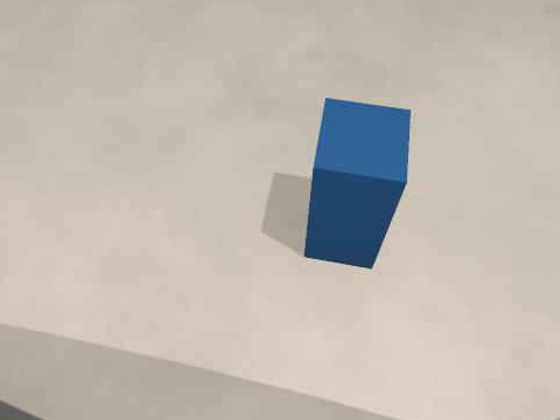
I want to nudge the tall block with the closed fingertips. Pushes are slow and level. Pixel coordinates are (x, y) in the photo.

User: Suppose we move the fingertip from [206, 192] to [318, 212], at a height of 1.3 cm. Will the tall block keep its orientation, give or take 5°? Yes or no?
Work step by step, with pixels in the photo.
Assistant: In the photo, it goes mostly right.
The center of mass is at [351, 192]. Projected to the push's height, it's at [344, 218].
The push's line passes through the center of mass.
Pushing right, through the center of mass, slides it with almost no turn.
Answer: Yes
